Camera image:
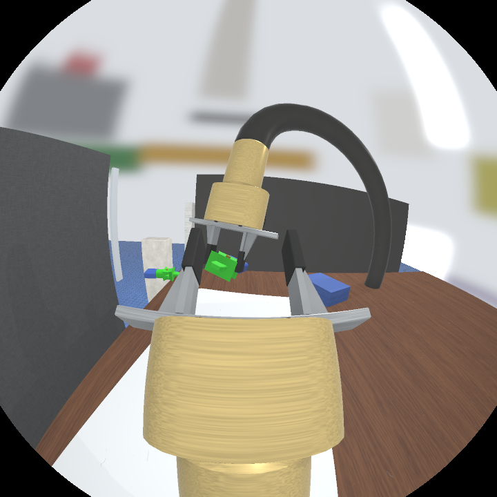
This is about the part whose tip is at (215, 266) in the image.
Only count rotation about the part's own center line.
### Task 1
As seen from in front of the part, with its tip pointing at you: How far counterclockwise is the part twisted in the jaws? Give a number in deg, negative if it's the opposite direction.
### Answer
-11
